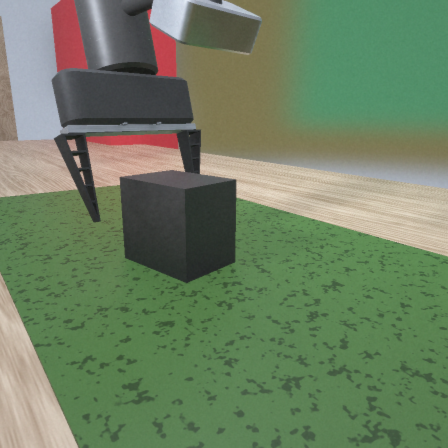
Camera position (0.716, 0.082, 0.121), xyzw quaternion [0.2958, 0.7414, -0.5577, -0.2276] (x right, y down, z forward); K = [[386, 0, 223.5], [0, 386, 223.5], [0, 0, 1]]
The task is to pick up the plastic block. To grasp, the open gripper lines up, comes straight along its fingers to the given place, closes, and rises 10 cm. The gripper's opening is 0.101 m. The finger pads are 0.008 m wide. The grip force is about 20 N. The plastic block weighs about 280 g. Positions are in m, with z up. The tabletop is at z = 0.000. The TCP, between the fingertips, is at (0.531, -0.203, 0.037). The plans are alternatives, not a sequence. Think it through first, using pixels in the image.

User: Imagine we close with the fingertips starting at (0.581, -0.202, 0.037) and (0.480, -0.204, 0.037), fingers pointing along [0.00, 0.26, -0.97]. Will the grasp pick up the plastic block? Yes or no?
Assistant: Open fingertips: (98, 221) and (194, 202)
Their height above the table: 0.037 m
Way in: clear.
The fingers overlap it by 0.034 m from their tips.
Width at the pads: 0.056 m
Once gripped, the pads press on it head-on.
Weight: about 280 g
Center of mass: (178, 220)
The pads can hold that.
Answer: Yes

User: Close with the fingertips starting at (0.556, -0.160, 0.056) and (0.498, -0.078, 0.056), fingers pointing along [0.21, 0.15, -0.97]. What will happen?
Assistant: Open fingertips: (154, 202) and (288, 209)
Their height above the table: 0.056 m
Way in: a finger hits the plastic block at (157, 182).
Answer: A finger hits the plastic block on the way in.

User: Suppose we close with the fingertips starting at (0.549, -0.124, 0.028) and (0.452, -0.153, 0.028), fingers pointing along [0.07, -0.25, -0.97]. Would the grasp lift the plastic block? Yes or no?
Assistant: Open fingertips: (192, 247) and (252, 216)
Their height above the table: 0.028 m
Way in: a finger hits the plastic block at (188, 239).
Answer: No

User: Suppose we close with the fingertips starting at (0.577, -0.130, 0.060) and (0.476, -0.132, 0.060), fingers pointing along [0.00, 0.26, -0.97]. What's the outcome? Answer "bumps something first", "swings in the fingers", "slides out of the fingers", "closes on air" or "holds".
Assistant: Open fingertips: (152, 208) and (252, 189)
Their height above the table: 0.060 m
Way in: clear.
The fingers overlap it by 0.012 m from their tips.
Width at the pads: 0.056 m
Once gripped, the pads press on it head-on.
Weight: about 280 g
Center of mass: (178, 220)
The pads can hold that.
Answer: holds

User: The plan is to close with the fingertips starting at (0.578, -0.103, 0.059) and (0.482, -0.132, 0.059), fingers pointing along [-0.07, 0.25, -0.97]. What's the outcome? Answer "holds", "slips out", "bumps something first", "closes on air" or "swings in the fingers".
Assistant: Open fingertips: (175, 218) and (247, 191)
Their height above the table: 0.059 m
Way in: clear.
The fingers overlap it by 0.013 m from their tips.
They meet a corner or a slope.
That's too steep for friction to hold.
Answer: slips out

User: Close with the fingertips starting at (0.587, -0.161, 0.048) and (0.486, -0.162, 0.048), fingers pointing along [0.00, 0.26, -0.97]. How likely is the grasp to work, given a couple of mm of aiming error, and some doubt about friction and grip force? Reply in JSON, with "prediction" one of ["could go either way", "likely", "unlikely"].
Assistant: Open fingertips: (117, 220) and (219, 199)
Their height above the table: 0.048 m
Way in: clear.
The fingers overlap it by 0.025 m from their tips.
Width at the pads: 0.056 m
Once gripped, the pads press on it head-on.
Weight: about 280 g
Center of mass: (178, 220)
The pads can hold that.
Answer: {"prediction": "likely"}
